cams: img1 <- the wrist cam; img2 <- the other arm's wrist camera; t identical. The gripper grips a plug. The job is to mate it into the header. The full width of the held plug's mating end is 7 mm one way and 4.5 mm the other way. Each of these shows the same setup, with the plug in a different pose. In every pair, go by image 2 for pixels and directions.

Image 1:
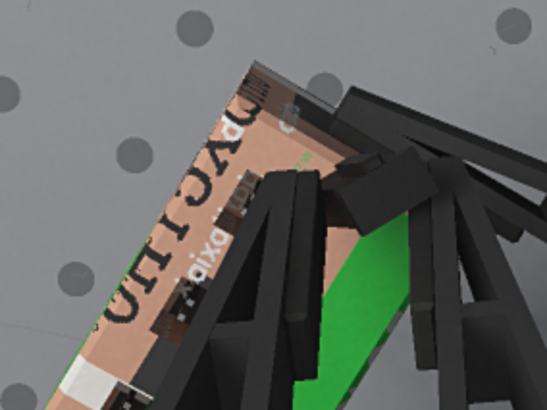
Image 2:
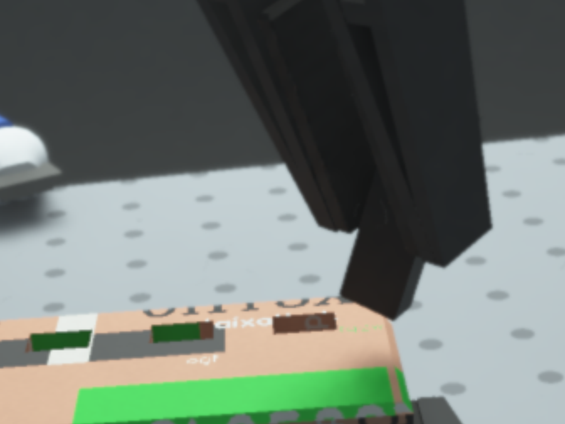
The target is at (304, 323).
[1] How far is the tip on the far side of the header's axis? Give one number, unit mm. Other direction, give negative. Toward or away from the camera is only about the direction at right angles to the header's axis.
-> -6.7
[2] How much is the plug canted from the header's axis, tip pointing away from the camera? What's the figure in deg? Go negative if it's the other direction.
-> +4
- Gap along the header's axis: 5.2 mm

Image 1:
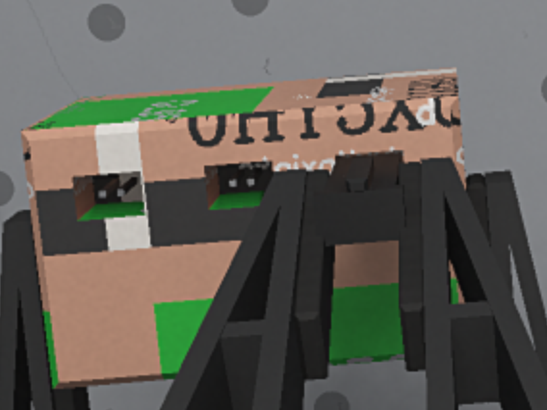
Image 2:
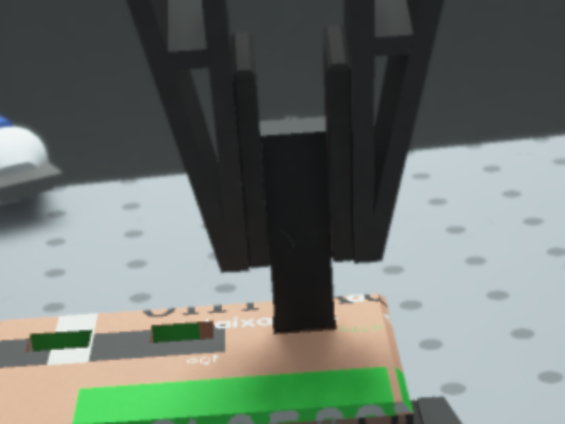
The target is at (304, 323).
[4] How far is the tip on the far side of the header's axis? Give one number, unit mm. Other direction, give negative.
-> 0.0
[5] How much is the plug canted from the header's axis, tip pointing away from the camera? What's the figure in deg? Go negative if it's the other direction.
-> 0
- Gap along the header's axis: 0.2 mm
